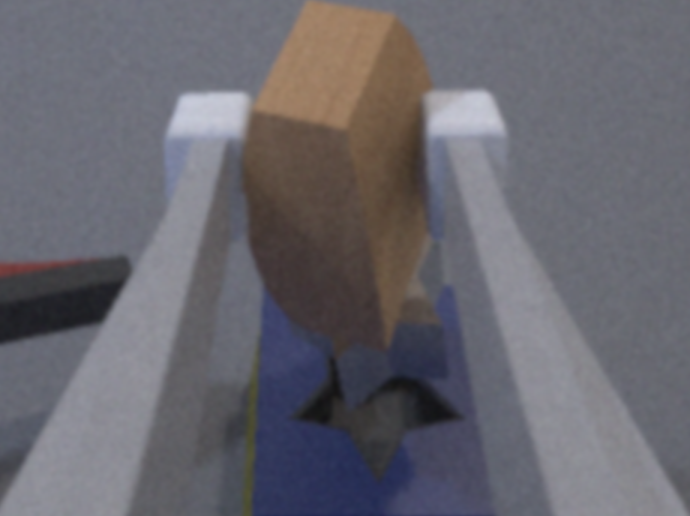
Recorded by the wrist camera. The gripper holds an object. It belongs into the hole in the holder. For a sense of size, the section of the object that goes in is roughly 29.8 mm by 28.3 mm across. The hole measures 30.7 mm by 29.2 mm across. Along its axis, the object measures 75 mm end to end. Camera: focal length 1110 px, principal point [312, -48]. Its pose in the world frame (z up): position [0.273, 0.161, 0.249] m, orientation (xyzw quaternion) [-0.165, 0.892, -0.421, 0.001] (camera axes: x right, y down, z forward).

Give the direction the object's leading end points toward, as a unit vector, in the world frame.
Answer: [-0.25, -0.10, -0.96]
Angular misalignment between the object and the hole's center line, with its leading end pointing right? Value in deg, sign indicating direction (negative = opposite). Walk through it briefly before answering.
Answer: Leading end at [377, 335]
50 mm back along its center line: [346, 170]
If it were straight, that would be at [383, 161]
The difference has a component of 36.5 px left
At about 6.54 px/mm, that's 36.5 / 6.54 = 5.6 mm
Its back end leans asin(5.6 / 50) = 6° that way, so its leading end points right
=> 6
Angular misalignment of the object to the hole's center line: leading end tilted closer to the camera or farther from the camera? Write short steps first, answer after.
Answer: Leading end at [377, 335]
50 mm back along its center line: [346, 170]
If it were straight, that would be at [383, 161]
The difference has a component of 9.0 px closer to the camera
At about 5.2 px/mm, that's 9.0 / 5.2 = 1.7 mm
Its back end leans asin(1.7 / 50) = 2° that way, so its leading end points farther from the camera
=> farther
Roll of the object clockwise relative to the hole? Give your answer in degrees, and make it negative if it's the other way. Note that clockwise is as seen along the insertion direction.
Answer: 20
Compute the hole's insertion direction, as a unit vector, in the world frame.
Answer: [-0.15, -0.05, -0.99]
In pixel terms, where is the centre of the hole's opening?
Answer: [375, 391]
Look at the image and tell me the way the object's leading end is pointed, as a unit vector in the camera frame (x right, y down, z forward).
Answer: [0.13, 0.74, 0.66]
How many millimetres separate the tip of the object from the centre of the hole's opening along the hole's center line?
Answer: 20.7 mm
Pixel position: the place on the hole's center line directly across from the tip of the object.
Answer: [377, 334]
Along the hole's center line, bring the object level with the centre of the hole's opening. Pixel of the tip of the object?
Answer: [375, 392]
